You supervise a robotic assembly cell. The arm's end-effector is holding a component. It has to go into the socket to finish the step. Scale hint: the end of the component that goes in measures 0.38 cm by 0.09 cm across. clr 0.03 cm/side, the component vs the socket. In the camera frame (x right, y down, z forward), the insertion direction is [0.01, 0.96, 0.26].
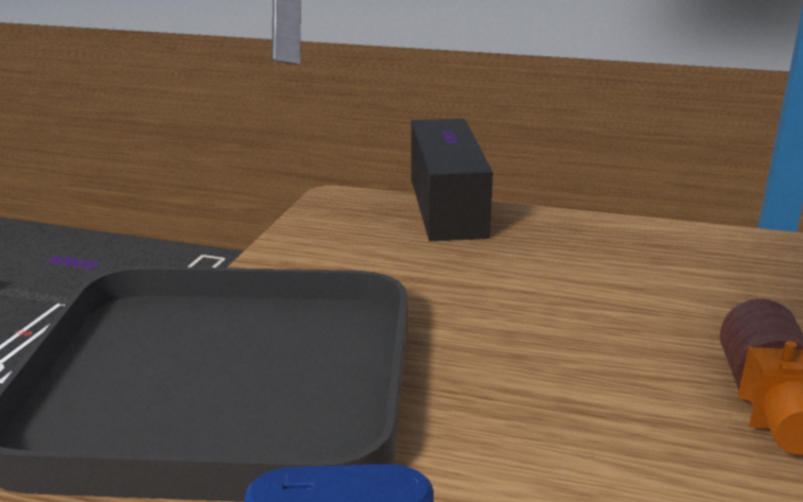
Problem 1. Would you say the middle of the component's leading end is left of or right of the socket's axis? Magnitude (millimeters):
0 mm
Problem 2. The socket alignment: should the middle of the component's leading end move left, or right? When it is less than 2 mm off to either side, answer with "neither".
neither
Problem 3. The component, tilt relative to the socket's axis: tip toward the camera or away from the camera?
toward
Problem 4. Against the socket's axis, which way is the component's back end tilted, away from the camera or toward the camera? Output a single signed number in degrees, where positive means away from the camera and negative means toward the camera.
+13
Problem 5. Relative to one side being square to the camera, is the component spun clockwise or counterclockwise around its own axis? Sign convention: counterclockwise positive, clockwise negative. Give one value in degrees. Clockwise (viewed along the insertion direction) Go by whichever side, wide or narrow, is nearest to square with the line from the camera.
+25
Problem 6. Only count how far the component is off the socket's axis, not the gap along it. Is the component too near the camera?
No
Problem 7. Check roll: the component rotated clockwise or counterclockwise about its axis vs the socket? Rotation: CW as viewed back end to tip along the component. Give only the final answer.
counterclockwise
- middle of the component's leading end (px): [286, 62]
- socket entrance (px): [298, 485]
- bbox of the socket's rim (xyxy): [283, 483, 313, 488]
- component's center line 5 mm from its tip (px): [286, 23]
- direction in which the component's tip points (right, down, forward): [-0.02, 1.00, 0.04]
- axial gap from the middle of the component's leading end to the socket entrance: 59 mm
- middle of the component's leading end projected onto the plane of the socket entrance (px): [300, 475]
